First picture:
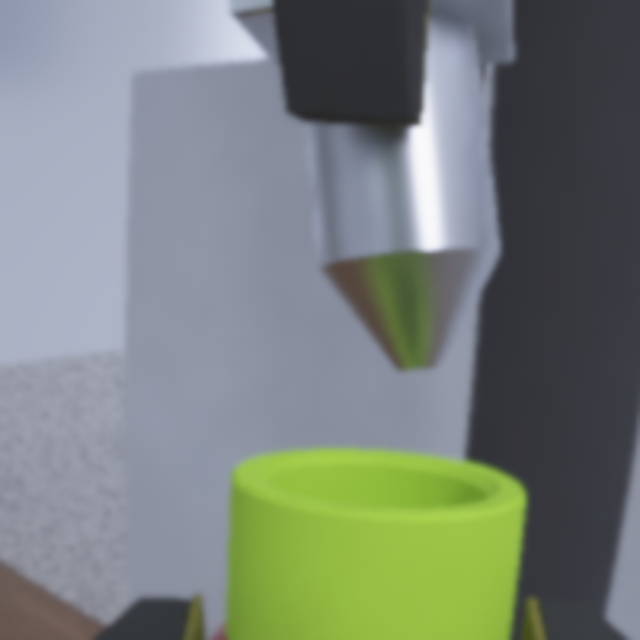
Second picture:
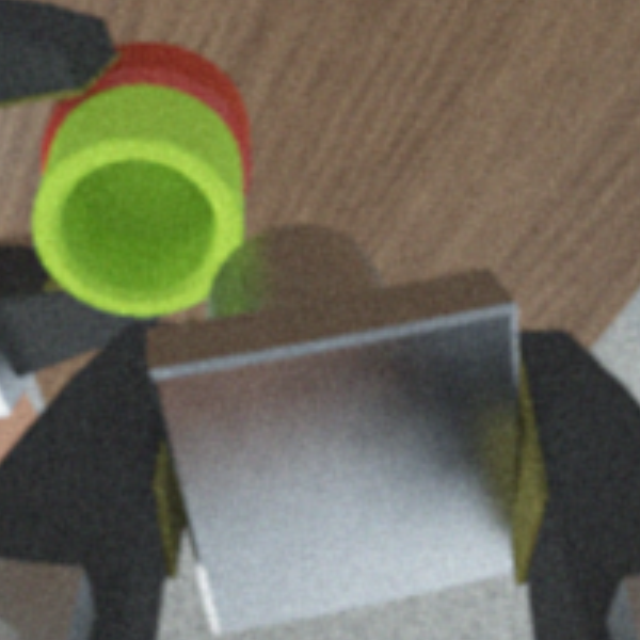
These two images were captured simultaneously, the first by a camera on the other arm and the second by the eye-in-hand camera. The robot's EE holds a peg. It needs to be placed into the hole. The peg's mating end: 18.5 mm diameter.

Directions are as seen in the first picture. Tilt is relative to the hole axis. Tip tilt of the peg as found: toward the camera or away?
As found, the tip is tilted 6° toward the camera.
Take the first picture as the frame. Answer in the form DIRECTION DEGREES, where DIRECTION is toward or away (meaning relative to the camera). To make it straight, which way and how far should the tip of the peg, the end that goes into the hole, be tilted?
away 6
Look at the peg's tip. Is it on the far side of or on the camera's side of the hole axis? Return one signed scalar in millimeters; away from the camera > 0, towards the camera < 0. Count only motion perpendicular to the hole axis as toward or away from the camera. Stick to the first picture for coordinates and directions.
+17
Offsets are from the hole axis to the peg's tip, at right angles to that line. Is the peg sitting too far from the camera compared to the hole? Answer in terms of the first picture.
Yes
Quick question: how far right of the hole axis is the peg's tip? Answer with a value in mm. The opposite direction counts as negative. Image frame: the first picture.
+3
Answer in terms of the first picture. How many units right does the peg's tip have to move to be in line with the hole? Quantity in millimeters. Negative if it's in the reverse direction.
-3
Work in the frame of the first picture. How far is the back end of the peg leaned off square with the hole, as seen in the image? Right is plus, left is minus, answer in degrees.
-9°
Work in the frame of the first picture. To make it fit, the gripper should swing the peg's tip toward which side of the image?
Left
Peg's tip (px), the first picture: [419, 369]
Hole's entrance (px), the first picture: [378, 476]
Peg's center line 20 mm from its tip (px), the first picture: [401, 176]
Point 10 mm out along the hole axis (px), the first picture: [386, 362]
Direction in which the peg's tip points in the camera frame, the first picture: [0.09, 0.99, 0.07]
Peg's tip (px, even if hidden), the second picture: [281, 261]
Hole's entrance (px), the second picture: [137, 232]
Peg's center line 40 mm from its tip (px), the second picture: [350, 471]
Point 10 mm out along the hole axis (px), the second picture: [132, 281]
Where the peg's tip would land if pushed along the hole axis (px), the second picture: [277, 224]
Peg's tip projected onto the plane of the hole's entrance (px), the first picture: [413, 444]
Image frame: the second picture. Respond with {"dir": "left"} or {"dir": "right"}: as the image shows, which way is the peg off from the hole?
{"dir": "right"}
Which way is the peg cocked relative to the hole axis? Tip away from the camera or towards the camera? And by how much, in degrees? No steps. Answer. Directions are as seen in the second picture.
Away, 10 deg
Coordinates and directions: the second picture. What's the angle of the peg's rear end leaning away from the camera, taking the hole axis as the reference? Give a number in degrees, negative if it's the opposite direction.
-10
